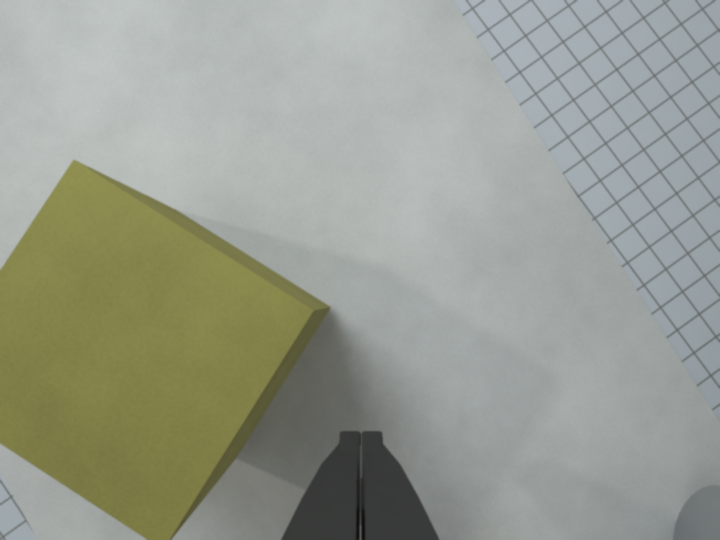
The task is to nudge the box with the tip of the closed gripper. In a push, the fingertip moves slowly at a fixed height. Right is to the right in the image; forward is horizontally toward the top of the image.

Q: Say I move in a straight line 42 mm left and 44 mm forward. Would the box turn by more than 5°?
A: Yes

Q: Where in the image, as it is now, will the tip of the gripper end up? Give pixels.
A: [225, 299]

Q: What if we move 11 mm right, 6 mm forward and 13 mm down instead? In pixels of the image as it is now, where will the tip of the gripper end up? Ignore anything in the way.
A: [394, 417]
